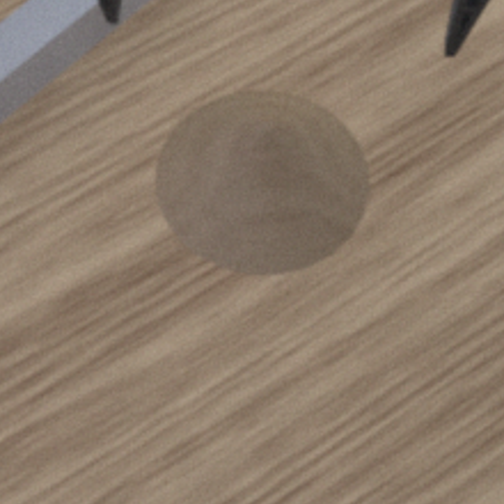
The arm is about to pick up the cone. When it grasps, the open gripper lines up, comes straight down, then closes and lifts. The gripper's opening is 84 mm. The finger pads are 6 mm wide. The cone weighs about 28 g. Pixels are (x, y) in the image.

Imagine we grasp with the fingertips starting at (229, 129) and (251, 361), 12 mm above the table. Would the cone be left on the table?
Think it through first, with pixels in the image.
Way in: a finger hits the cone at (239, 115).
Answer: Yes.
